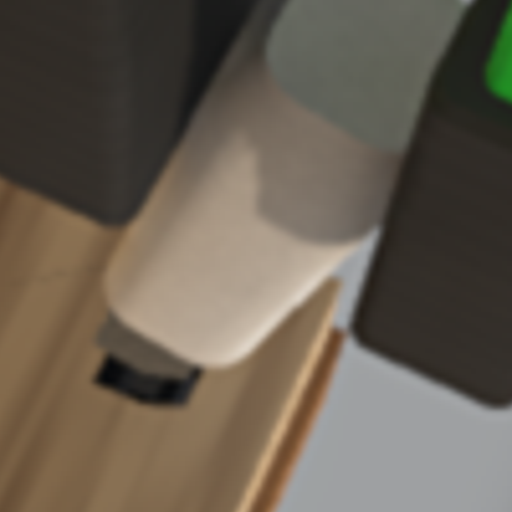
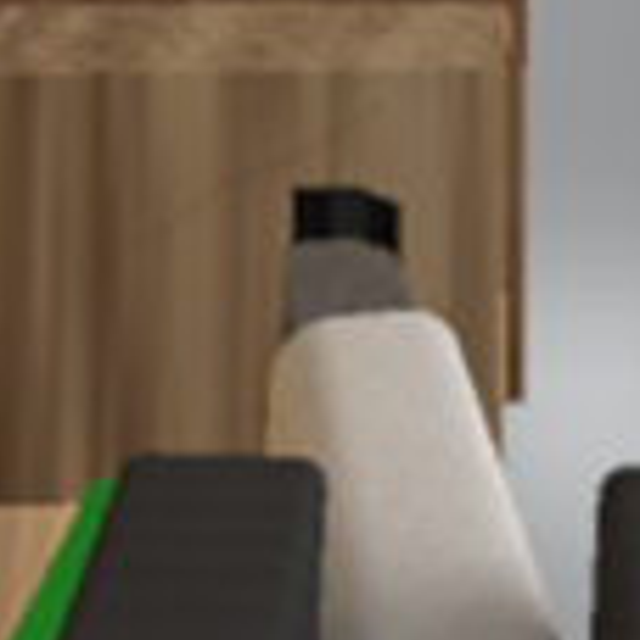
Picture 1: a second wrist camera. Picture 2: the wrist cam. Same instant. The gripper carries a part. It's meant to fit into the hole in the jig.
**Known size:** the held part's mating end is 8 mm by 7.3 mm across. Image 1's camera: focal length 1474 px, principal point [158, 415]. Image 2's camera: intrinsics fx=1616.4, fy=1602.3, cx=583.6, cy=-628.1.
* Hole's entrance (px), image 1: [157, 356]
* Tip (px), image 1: [158, 323]
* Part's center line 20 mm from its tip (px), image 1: [227, 234]
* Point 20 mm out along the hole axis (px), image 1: [157, 249]
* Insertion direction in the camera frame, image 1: [0.00, 0.31, 0.95]
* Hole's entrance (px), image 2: [346, 246]
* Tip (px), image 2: [336, 300]
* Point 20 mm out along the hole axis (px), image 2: [308, 427]
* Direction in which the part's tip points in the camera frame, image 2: [-0.27, 0.03, 0.96]
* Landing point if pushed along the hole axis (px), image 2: [348, 246]
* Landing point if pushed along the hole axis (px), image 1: [158, 356]
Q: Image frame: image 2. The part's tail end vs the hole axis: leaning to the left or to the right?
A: Right
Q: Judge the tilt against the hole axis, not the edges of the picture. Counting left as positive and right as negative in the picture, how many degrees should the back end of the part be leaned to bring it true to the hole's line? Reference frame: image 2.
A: 13°
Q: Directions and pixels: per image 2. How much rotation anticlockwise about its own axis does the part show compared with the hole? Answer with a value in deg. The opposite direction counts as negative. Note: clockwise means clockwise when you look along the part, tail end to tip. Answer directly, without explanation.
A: -3
